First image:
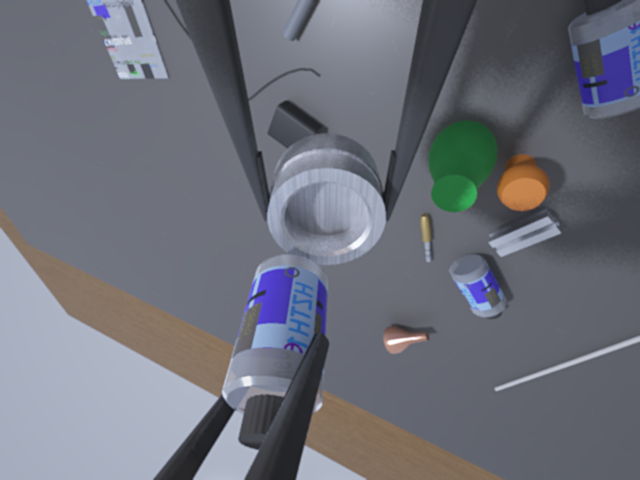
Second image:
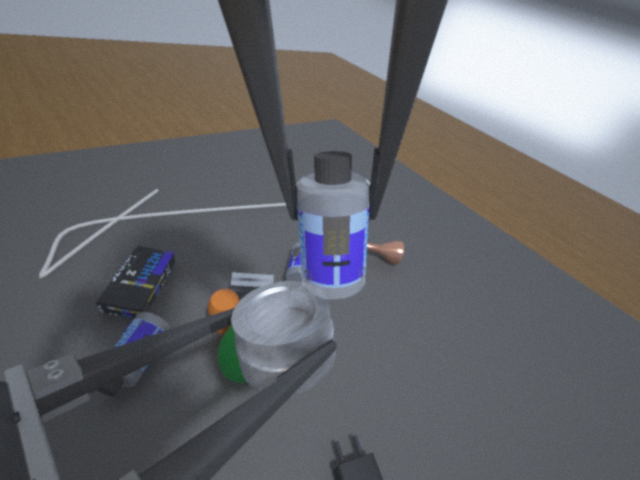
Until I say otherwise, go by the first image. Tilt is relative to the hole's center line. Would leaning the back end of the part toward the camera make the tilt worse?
No
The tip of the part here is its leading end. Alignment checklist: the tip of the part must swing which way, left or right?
left
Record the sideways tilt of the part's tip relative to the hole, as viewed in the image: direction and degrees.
Right, 2°
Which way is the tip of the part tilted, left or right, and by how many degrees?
Right, 2 degrees
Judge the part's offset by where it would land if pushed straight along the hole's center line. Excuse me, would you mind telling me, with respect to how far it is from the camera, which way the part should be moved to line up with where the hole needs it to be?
Nearer the camera
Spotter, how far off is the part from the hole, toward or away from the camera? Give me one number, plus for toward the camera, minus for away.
-29 mm
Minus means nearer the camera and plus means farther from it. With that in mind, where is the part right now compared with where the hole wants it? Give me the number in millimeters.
+29 mm
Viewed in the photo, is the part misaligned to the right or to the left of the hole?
Left
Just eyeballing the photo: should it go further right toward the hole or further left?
It should go further right.
